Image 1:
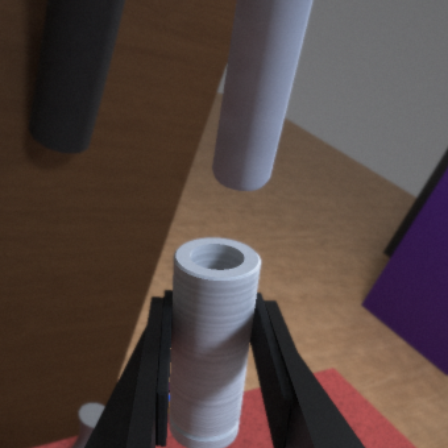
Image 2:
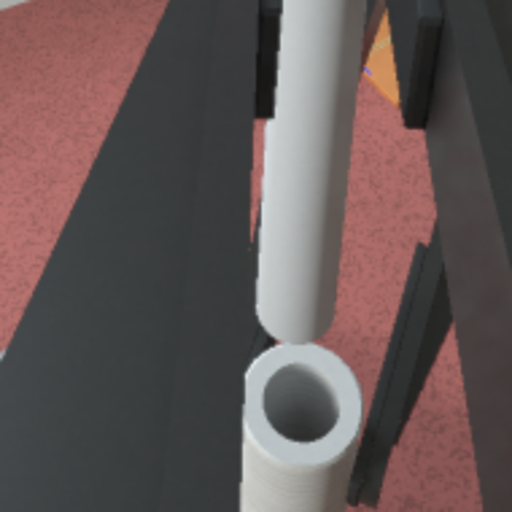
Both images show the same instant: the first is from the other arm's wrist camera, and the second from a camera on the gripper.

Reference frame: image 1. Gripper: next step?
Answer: Swing the held test tube's rear end 5° left and 11° away from the camera, pivoting on its leading end. Shift the held test tube 2.6 mm left and 2.1 mm away from the camera. Then push it straight in.
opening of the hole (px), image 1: (217,256)
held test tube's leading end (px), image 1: (240,176)
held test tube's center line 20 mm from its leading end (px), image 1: (267,37)
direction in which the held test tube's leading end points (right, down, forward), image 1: [-0.07, 0.68, 0.73]
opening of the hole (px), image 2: (301,401)
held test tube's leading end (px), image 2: (295,314)
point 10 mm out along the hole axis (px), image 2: (305,363)
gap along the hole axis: 15.3 mm
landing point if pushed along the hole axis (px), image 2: (289,376)
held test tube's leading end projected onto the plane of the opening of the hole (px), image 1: (231,263)

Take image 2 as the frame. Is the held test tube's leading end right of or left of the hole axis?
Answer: left

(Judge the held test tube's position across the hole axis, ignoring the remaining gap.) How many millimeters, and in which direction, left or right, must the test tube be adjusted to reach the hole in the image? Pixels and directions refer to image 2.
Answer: 1.7 mm, right
